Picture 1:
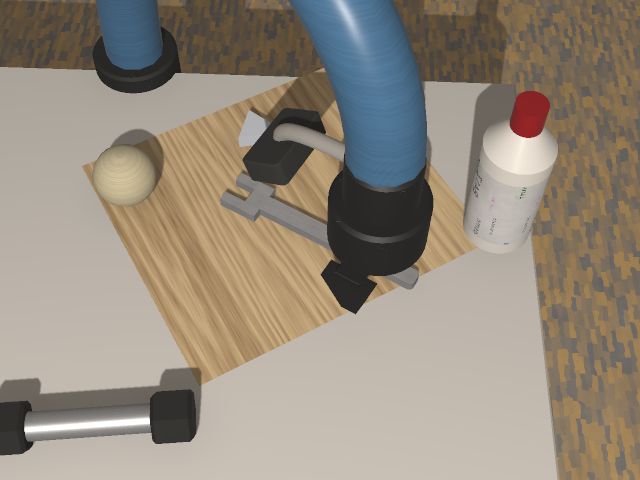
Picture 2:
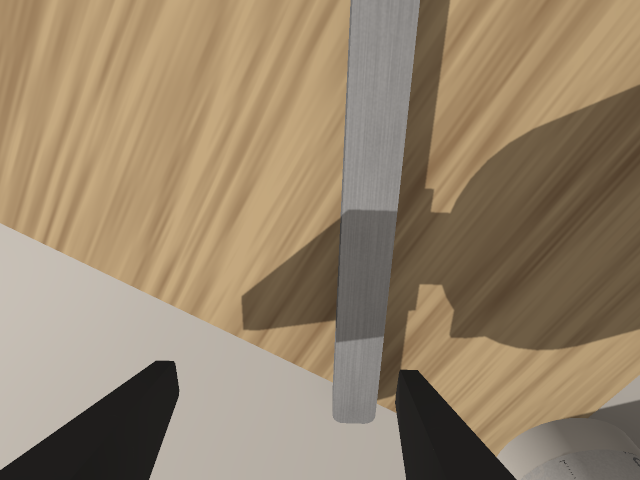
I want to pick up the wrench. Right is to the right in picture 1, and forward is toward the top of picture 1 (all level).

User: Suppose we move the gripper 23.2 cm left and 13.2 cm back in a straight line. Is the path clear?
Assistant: No.
